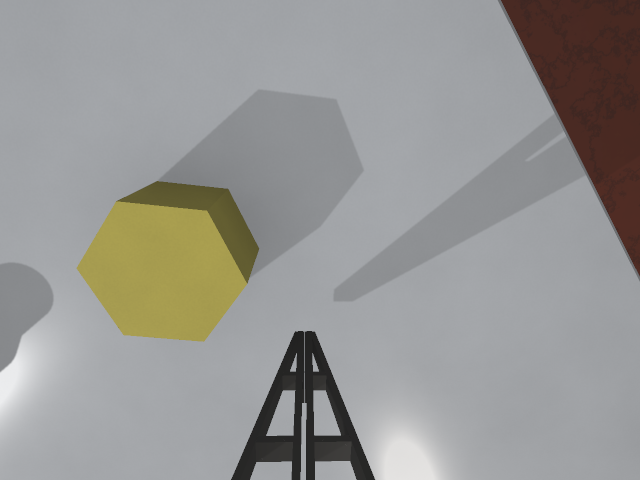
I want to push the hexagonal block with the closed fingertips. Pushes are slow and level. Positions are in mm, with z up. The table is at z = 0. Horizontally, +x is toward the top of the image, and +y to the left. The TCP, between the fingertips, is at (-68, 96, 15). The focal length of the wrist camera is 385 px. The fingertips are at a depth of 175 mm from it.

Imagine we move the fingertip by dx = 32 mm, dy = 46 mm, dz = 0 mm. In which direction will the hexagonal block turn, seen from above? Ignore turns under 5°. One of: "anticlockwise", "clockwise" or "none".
clockwise

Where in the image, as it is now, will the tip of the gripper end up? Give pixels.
(194, 274)
